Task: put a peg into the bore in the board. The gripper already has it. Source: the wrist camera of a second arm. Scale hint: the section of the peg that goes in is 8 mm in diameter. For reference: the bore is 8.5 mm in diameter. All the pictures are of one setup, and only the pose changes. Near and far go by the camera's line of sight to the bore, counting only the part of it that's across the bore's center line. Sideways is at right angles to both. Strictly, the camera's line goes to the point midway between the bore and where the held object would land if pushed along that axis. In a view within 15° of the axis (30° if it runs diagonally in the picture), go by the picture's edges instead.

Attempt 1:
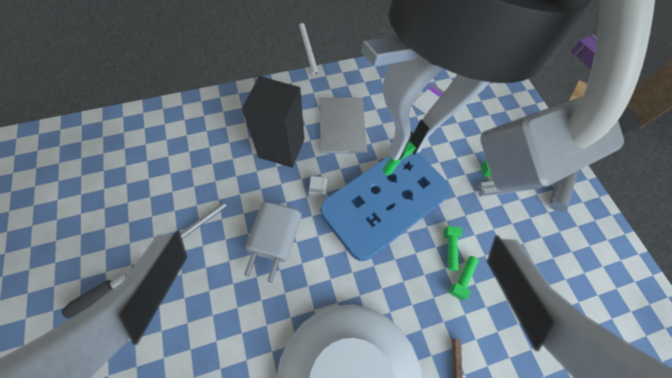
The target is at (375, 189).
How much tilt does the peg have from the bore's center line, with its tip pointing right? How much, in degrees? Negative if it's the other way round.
-8
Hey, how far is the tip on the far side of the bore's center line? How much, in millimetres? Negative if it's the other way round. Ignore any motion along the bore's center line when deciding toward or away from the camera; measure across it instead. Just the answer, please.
3.9
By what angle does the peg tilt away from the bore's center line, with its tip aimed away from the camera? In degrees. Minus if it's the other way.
-9
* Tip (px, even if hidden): (386, 171)
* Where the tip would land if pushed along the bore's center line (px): (380, 186)
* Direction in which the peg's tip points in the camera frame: [-0.23, 0.48, 0.85]
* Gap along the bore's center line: 30.3 mm

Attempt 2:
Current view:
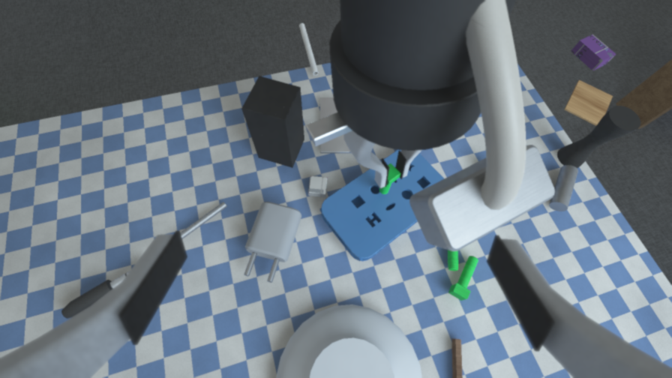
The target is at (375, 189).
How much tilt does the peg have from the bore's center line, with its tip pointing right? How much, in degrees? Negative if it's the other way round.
2
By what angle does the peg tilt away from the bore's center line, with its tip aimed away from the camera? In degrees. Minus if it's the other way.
2
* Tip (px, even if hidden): (383, 190)
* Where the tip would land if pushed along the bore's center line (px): (383, 192)
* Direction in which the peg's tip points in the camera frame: [0.00, 0.40, 0.92]
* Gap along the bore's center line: 3.7 mm

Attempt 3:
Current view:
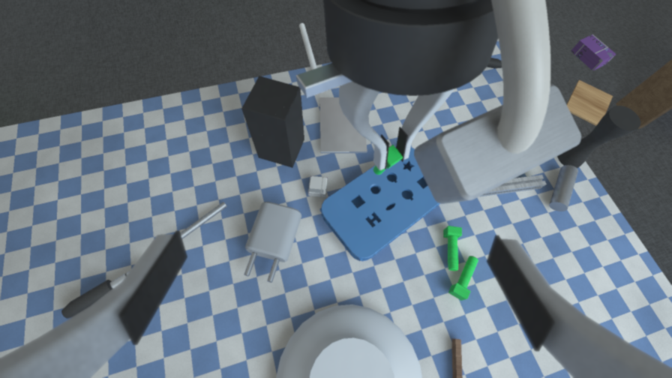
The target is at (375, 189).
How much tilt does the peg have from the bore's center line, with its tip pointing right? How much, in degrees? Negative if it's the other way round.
-10
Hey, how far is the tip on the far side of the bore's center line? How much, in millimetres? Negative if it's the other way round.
3.2
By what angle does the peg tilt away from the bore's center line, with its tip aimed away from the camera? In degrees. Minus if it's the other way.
7
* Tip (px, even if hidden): (377, 170)
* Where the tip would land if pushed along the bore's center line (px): (372, 184)
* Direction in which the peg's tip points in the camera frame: [-0.16, 0.25, 0.95]
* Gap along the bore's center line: 27.8 mm

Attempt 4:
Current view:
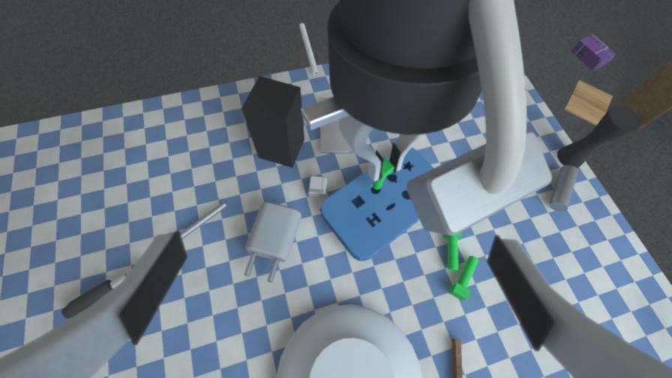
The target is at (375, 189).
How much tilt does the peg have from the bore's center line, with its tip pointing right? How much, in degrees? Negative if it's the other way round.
0
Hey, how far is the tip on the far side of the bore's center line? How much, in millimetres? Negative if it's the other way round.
0.0
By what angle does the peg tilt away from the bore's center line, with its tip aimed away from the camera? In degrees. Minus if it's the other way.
0
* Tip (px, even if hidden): (376, 185)
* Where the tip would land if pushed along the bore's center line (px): (375, 189)
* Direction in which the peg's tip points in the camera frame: [-0.04, 0.41, 0.91]
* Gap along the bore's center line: 7.9 mm

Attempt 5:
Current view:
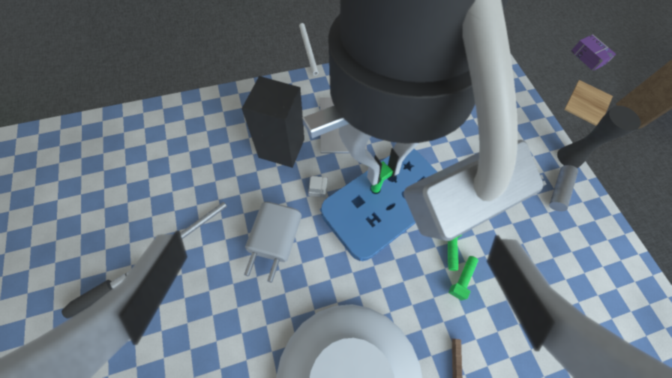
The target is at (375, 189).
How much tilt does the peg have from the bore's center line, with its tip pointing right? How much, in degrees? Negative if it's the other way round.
0
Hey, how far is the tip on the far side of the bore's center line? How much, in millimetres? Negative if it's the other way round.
0.0
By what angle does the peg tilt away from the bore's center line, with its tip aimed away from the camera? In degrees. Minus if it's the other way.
0
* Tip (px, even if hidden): (375, 188)
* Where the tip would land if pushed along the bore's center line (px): (375, 189)
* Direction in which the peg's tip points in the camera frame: [-0.04, 0.41, 0.91]
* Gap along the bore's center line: 0.9 mm

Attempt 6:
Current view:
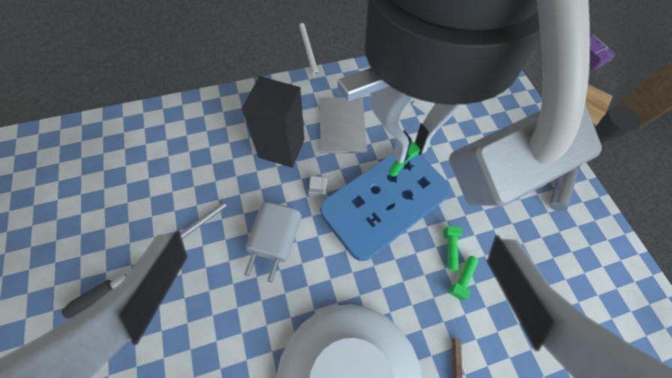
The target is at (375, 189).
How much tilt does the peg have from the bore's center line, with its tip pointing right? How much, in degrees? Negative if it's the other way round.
-8
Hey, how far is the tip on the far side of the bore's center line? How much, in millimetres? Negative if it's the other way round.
10.8
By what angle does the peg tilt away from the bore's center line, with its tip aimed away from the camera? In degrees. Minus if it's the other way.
-10
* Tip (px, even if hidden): (392, 172)
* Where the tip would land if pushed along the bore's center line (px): (387, 182)
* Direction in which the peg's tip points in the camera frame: [-0.23, 0.49, 0.84]
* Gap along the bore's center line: 19.9 mm

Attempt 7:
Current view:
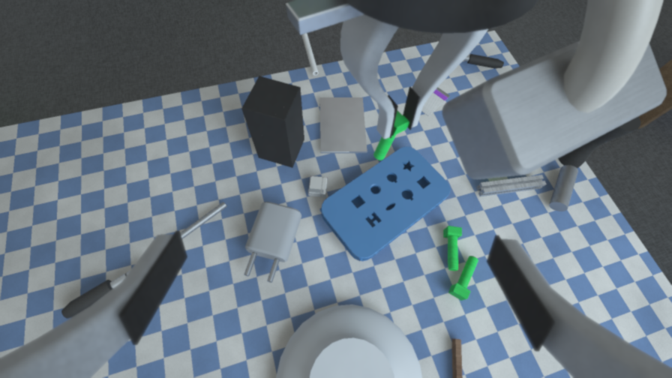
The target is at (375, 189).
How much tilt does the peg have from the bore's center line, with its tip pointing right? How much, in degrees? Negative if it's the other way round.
-5
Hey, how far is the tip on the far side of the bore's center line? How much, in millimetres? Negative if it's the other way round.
-7.3
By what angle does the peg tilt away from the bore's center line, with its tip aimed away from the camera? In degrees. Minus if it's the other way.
-13
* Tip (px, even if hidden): (378, 156)
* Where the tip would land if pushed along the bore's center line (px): (366, 194)
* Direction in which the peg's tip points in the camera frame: [-0.21, 0.55, 0.81]
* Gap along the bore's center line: 66.3 mm
